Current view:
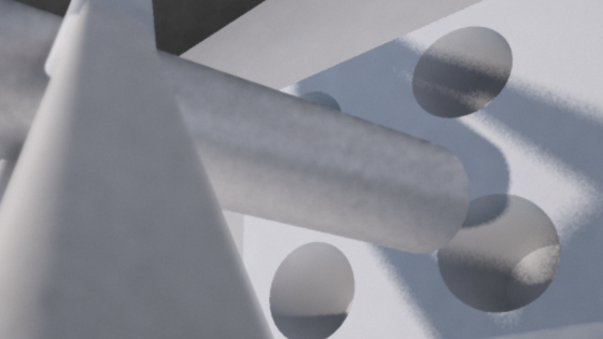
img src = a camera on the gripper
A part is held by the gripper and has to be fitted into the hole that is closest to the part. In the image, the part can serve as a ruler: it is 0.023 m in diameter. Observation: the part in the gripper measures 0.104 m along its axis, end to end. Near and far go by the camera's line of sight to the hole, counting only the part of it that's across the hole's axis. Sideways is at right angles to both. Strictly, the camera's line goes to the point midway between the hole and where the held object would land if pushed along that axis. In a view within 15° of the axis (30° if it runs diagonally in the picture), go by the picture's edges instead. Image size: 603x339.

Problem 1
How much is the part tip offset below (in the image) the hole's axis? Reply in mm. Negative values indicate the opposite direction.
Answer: -0.1

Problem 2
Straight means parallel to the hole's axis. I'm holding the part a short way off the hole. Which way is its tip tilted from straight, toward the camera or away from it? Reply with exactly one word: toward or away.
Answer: toward

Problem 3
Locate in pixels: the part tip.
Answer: x=420, y=197

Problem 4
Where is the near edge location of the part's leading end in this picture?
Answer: x=461, y=226

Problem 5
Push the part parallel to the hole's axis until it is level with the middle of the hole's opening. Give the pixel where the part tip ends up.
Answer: x=492, y=248

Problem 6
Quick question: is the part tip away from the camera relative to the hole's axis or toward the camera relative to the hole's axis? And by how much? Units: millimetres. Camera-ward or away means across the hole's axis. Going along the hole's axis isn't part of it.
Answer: away, 0.9 mm

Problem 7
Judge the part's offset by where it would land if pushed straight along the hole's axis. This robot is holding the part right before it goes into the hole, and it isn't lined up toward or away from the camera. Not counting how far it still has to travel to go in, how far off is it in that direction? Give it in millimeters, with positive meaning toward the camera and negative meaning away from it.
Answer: -0.9 mm

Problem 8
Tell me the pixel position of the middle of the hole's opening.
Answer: x=495, y=250

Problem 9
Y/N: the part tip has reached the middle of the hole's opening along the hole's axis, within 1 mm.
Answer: no

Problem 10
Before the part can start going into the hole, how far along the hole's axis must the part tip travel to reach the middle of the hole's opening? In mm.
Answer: 31.6 mm

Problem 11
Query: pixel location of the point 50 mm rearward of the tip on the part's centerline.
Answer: x=229, y=143

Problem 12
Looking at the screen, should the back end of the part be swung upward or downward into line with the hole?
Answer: upward

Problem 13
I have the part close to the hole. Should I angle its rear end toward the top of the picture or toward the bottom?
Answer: Top

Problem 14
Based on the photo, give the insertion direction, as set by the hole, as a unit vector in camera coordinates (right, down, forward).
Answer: [0.72, 0.46, 0.52]
